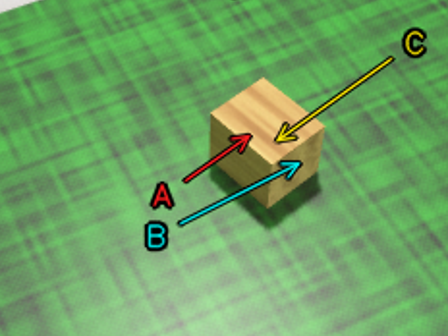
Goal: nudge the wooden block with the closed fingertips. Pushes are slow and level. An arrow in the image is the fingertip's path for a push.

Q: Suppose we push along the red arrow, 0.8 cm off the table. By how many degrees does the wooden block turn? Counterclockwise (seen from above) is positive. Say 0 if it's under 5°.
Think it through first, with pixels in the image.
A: The push goes from (185, 180) to (248, 136).
In the image, it goes mostly right.
The center of mass is at (265, 142). Projected to the push's height, it's at (264, 149).
The push's line passes above the center of mass.
Pushing right, above the center of mass, turns it clockwise.
Answer: -38
